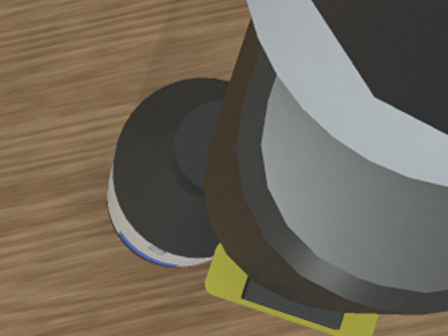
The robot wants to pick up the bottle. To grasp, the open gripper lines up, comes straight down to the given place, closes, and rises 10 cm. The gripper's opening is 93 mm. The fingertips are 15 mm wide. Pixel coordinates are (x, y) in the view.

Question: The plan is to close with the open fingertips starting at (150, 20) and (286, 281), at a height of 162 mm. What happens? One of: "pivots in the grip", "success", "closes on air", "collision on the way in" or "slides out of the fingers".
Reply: success
